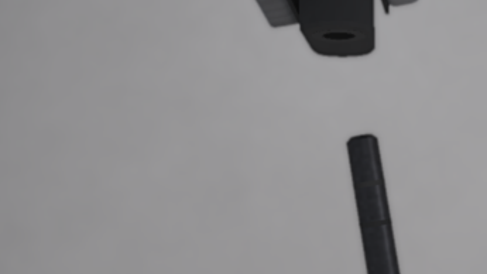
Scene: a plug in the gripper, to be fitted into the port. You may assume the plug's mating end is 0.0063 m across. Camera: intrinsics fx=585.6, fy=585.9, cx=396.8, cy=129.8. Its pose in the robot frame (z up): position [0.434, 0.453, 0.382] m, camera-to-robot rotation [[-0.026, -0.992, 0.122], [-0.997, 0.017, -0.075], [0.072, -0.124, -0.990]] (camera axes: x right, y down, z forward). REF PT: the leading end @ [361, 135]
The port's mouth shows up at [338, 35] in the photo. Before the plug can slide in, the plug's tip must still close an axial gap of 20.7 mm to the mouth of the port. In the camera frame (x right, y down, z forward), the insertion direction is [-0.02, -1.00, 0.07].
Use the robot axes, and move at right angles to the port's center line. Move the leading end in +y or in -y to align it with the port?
+y
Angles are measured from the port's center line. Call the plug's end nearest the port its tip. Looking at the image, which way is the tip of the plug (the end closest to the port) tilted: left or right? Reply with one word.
left
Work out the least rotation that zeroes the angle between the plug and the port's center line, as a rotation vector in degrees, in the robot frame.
[0, -2, -8]
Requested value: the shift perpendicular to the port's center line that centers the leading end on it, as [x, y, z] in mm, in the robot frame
[0.2, 4.1, -4.6]
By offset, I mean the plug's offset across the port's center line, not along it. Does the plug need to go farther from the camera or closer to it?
Farther from the camera, by 4.6 mm.
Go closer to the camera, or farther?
Farther.
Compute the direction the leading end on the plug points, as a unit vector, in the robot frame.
[0.99, 0.14, 0.01]
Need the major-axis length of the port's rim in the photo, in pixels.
33 px
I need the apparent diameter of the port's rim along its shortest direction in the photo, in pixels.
8 px
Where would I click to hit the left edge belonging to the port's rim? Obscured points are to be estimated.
[322, 36]
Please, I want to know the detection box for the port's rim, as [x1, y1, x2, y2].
[322, 32, 355, 39]
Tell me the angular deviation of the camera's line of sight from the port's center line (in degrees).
77 degrees
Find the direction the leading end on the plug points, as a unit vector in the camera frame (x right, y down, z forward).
[-0.17, -0.98, 0.10]
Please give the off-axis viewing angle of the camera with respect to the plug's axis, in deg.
84 degrees
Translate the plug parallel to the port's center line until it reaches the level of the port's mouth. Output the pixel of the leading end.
[359, 30]
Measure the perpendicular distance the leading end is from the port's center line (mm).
6.2 mm
